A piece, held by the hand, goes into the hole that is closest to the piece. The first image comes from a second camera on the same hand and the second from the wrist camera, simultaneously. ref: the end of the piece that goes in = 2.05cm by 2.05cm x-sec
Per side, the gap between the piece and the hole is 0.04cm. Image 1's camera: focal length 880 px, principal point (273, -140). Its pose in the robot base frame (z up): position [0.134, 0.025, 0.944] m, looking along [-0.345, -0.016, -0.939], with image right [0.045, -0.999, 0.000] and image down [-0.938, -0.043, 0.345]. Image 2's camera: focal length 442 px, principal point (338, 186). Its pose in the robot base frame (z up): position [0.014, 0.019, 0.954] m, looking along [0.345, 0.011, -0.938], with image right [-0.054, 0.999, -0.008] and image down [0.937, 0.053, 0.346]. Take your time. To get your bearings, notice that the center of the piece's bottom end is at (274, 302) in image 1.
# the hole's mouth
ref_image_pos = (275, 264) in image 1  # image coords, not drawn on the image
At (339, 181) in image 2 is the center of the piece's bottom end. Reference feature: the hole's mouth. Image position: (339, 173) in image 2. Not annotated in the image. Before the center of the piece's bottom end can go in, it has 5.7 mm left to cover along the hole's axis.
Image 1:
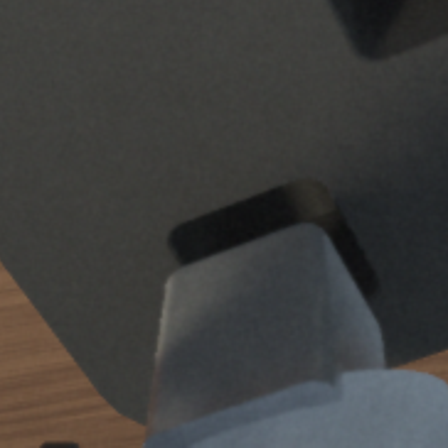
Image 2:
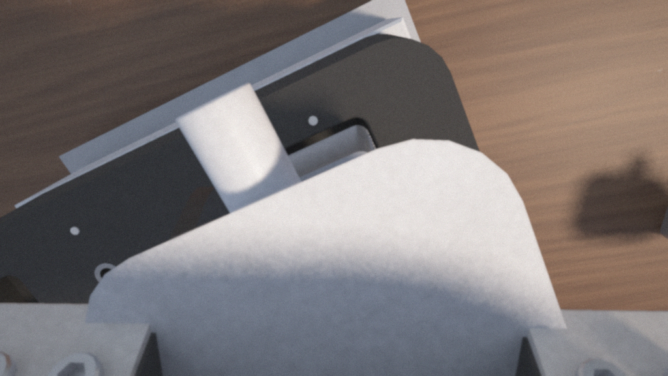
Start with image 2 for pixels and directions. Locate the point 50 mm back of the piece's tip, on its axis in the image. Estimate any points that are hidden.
(337, 327)
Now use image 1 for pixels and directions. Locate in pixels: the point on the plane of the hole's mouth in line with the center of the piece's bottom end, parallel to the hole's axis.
(274, 265)
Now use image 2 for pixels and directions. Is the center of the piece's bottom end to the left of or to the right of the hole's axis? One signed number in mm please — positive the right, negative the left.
0.1
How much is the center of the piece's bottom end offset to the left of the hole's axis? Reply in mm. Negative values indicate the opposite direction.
-0.1
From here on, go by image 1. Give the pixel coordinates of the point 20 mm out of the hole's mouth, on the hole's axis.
(276, 410)
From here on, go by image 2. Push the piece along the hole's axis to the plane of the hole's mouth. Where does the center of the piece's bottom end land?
(339, 173)
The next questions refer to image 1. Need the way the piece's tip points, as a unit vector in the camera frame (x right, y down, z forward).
[0.00, -0.35, 0.94]
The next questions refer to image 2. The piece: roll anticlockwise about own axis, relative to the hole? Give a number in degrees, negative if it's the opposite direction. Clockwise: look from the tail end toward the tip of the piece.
0.0
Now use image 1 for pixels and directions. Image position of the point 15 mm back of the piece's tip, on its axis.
(275, 418)
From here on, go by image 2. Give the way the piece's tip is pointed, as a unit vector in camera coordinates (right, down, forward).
[0.01, -0.35, 0.94]
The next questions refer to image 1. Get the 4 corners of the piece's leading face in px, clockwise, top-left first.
(166, 272), (314, 217), (380, 330), (238, 380)
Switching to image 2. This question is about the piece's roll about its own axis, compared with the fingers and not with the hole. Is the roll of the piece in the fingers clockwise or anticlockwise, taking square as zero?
Anticlockwise
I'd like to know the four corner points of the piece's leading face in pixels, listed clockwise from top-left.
(279, 160), (362, 123), (397, 201), (318, 234)
